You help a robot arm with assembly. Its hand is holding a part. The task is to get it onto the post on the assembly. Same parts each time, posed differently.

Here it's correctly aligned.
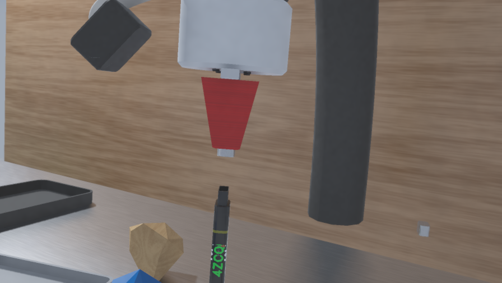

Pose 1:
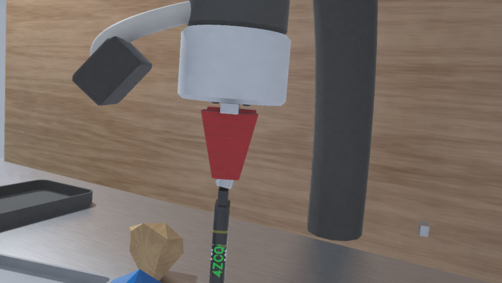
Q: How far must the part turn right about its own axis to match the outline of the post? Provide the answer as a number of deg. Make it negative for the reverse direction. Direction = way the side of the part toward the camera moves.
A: 0

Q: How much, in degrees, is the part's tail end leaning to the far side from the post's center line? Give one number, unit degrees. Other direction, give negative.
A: -7

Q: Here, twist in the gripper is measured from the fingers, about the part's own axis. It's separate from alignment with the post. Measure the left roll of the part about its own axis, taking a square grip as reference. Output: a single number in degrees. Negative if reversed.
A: -1
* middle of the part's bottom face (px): x=224, y=182
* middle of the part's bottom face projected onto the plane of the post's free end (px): x=223, y=187

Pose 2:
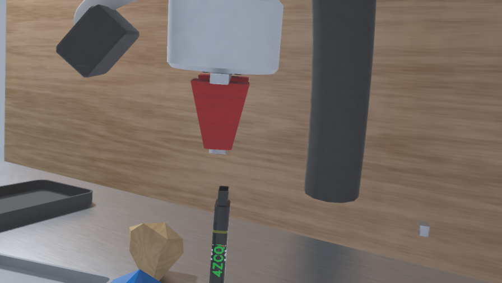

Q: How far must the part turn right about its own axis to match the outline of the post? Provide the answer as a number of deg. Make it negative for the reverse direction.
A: 0

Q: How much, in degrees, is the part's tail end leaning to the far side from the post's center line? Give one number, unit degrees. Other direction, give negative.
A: 6

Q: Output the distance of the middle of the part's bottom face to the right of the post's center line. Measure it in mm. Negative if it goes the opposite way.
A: -5.7

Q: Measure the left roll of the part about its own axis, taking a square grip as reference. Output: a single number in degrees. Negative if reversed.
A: 0
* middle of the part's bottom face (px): x=218, y=152
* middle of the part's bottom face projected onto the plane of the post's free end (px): x=215, y=188

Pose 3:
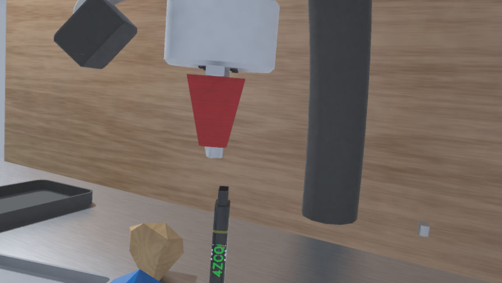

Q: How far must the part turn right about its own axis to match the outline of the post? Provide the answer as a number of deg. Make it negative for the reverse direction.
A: -10

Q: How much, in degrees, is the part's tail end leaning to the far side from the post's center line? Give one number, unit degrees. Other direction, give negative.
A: -15

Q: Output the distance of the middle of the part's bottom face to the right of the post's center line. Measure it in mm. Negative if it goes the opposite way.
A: -8.8

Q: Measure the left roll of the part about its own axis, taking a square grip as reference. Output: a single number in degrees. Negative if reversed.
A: -10
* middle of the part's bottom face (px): x=213, y=151
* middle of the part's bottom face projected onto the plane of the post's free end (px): x=211, y=187

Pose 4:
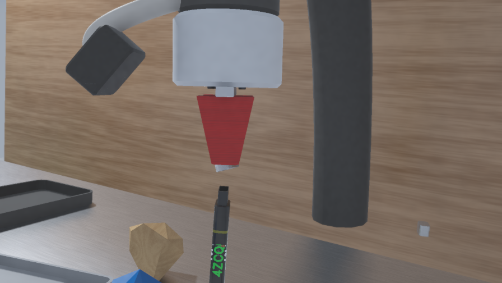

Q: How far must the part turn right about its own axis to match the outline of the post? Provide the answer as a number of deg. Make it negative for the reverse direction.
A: 16

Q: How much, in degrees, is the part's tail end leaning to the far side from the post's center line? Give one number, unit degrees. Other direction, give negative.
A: 11

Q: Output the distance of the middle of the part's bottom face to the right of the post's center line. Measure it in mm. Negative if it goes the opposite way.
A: 2.1

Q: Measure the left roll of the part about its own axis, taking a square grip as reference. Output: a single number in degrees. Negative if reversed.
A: 14
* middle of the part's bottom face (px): x=228, y=169
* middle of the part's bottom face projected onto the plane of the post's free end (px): x=226, y=188

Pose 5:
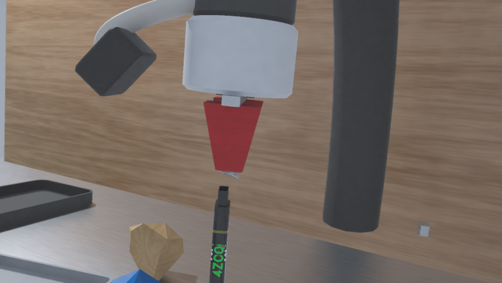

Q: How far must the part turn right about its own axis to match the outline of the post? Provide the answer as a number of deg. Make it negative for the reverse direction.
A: 16

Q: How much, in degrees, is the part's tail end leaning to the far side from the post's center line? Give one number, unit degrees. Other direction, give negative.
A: 14

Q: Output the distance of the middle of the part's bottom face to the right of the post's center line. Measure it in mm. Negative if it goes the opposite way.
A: 2.6

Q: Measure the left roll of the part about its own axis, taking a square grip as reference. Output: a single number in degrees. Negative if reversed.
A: 14
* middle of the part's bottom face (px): x=228, y=174
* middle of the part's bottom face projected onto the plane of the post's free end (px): x=227, y=189
